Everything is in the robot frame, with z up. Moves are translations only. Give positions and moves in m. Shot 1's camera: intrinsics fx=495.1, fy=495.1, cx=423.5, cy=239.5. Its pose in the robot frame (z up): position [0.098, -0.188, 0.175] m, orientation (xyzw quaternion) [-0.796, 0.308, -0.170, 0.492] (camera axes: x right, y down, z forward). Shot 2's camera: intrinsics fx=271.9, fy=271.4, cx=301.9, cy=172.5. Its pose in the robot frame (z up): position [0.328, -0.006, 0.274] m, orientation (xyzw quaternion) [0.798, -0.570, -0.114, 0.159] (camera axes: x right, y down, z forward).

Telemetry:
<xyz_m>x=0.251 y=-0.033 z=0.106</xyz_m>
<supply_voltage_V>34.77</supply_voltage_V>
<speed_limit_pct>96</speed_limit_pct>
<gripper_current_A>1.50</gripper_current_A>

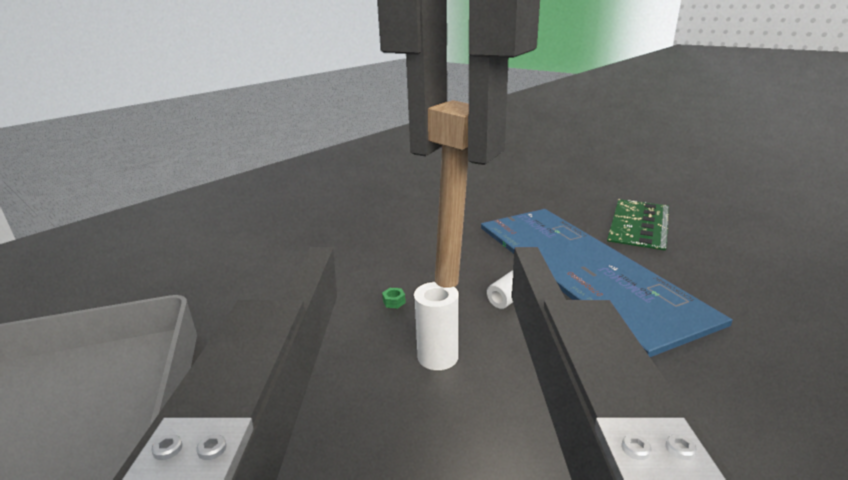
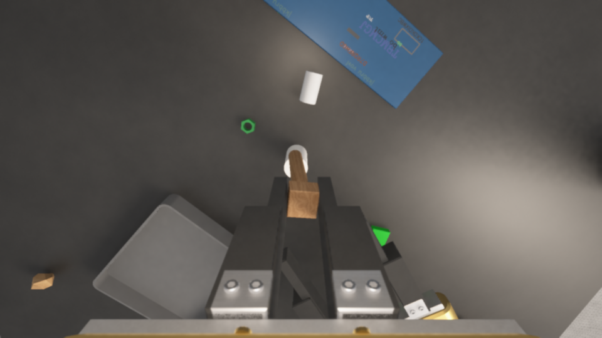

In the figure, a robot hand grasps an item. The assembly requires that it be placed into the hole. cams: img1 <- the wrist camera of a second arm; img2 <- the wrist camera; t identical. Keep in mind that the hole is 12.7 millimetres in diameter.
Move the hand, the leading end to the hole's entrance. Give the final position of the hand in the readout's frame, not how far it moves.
x=0.240 y=-0.037 z=0.105
